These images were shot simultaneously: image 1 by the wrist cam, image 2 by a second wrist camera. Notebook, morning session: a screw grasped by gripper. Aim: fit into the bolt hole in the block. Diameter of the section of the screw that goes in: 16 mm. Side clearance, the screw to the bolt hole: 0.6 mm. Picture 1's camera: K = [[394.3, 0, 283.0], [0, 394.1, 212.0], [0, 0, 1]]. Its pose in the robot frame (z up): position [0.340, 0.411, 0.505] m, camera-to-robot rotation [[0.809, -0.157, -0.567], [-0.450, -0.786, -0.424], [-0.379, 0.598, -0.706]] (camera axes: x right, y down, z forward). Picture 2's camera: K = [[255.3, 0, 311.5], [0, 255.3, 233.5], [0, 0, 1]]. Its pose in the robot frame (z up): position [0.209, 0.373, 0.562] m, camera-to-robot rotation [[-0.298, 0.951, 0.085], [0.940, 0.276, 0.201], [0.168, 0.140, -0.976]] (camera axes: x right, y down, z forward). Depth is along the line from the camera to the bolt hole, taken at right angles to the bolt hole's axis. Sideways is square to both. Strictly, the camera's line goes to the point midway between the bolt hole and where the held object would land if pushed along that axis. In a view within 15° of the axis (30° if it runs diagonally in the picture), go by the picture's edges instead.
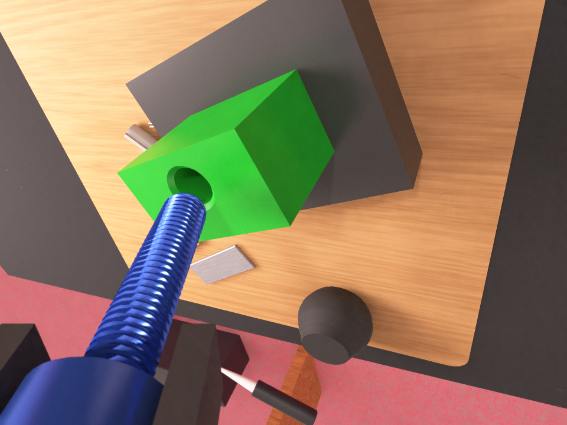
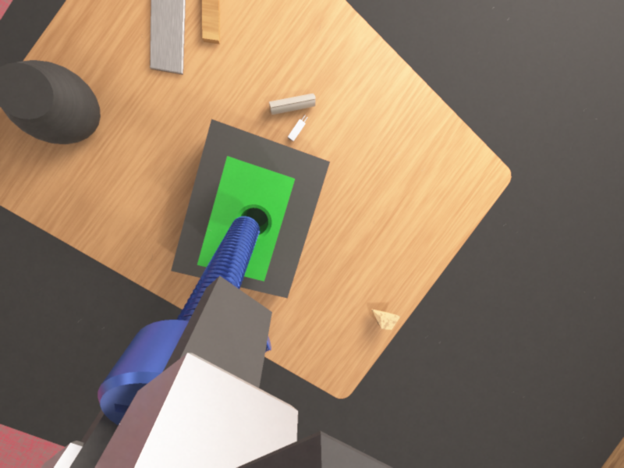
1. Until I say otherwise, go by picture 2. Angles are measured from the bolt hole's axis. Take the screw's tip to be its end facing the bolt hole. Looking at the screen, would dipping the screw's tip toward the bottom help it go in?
Yes

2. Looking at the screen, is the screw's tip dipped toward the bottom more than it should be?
No
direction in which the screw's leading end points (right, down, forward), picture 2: [0.00, -0.51, 0.86]
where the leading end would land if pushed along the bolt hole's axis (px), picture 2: (247, 226)
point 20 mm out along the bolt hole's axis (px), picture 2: (251, 225)
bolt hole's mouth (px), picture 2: (254, 222)
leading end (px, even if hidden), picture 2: (245, 228)
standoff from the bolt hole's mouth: 11 mm
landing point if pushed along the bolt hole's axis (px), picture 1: (200, 194)
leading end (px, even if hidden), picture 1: (185, 210)

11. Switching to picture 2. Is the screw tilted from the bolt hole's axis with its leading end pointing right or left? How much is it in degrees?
right, 9°
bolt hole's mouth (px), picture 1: (190, 189)
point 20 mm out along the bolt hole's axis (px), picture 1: (159, 221)
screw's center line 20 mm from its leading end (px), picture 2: (236, 248)
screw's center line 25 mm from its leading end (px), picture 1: (168, 251)

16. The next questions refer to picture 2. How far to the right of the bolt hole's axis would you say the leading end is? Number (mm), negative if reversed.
-4

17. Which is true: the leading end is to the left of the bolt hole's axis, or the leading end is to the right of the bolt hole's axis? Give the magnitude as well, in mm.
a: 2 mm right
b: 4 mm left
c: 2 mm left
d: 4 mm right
b

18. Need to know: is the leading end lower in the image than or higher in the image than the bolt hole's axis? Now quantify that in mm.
lower, 2 mm

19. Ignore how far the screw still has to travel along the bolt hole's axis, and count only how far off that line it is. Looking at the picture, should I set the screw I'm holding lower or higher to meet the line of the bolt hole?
higher

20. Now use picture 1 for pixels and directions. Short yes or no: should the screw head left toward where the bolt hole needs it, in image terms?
Yes

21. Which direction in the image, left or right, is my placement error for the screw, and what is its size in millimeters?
Right, 4 mm
